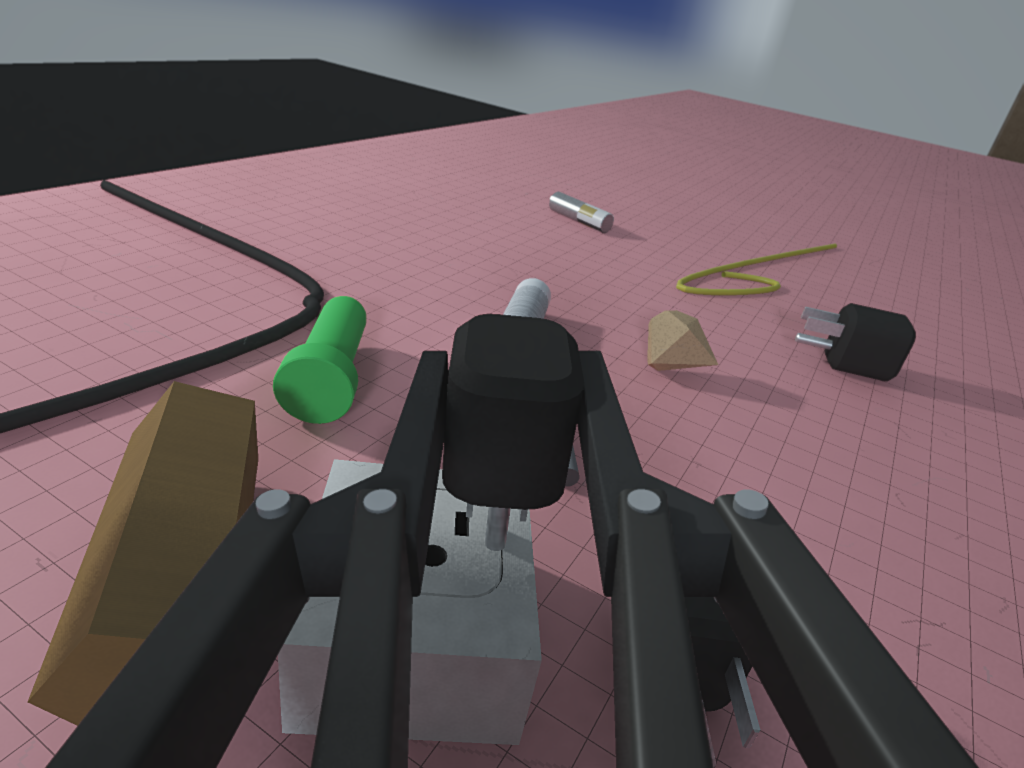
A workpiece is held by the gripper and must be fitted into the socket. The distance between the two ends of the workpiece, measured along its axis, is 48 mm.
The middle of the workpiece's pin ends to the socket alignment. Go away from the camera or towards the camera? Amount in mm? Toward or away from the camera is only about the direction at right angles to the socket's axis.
Towards, 1 mm
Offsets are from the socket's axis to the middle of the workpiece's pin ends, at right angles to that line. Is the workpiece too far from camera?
Yes
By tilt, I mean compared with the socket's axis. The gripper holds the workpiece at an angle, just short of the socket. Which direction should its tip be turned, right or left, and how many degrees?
Left, 2 degrees
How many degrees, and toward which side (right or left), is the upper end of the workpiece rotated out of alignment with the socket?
2° to the left
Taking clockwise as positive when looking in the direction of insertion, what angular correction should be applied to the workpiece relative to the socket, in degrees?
-2°
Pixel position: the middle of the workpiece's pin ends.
[495, 526]
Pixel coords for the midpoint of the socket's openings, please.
[434, 536]
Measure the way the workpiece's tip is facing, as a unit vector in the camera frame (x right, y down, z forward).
[-0.10, 0.85, 0.52]
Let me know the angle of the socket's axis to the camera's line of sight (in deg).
45°
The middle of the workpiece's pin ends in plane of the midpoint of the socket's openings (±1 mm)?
No
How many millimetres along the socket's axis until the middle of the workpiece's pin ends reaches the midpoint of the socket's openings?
5 mm
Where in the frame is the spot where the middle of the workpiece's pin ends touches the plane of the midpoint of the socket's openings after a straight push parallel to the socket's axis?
[492, 541]
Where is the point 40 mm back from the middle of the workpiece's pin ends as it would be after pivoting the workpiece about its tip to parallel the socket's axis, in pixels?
[521, 381]
